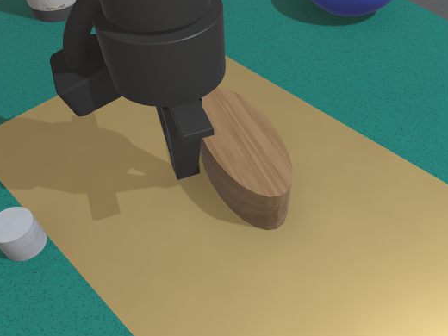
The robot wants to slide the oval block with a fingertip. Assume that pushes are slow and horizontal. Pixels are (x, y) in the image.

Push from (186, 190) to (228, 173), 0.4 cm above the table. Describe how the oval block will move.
It slides along with almost no turn.
